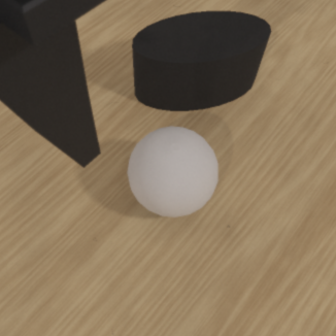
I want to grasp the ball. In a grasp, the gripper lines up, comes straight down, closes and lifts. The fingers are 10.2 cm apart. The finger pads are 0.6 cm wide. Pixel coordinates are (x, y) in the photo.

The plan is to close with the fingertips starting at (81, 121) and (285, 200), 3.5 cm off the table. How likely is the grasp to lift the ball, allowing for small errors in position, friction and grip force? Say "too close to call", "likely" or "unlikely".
too close to call
